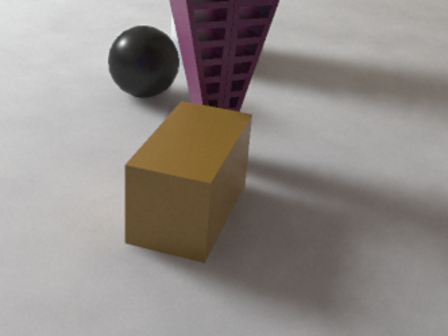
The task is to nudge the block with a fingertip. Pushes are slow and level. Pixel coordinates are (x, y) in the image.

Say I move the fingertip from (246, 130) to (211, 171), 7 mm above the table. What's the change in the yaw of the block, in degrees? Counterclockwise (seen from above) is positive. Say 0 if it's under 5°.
0
